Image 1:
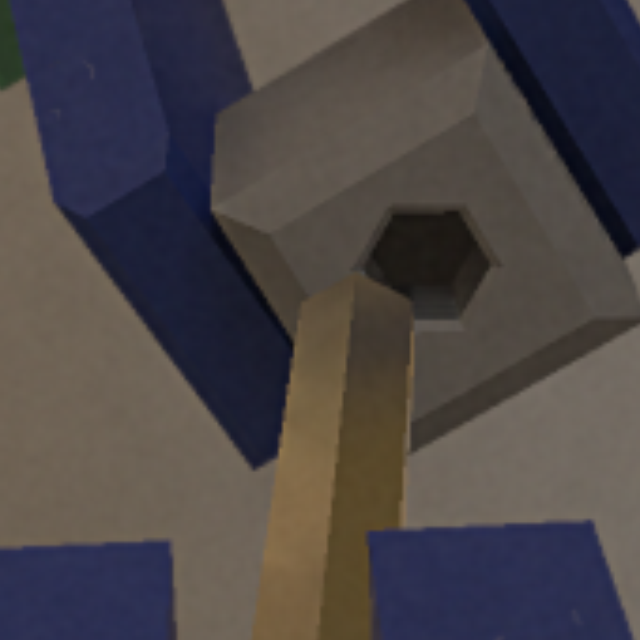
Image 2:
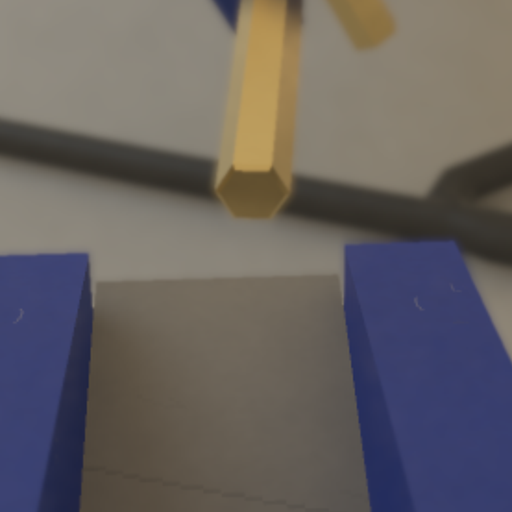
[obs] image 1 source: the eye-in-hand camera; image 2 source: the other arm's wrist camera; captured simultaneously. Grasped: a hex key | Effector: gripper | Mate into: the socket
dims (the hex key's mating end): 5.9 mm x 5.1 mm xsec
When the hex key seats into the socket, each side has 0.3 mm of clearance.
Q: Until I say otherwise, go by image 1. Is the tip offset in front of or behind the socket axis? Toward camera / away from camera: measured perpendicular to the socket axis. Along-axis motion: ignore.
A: In front
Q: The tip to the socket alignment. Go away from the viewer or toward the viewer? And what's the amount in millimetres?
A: Away, 1.6 mm
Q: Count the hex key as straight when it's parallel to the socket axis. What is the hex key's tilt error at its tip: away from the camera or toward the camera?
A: The tip is off by 4° toward the camera.
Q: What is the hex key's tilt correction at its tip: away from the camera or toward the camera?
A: The tip needs 4° away from the camera.
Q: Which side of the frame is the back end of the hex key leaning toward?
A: Left
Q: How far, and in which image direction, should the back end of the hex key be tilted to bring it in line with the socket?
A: 4° to the right
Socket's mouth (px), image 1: (427, 269)
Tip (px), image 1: (357, 329)
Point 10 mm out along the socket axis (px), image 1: (437, 325)
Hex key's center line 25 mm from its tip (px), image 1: (334, 561)
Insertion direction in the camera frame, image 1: [0.03, -0.34, 0.94]
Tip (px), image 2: (252, 194)
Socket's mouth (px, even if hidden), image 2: (220, 344)
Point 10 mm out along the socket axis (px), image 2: (217, 258)
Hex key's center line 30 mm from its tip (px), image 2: (270, 15)
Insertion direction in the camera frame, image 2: [-0.01, 0.61, -0.79]
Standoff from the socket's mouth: 14.0 mm
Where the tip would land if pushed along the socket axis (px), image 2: (259, 312)
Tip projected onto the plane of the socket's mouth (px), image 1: (349, 249)
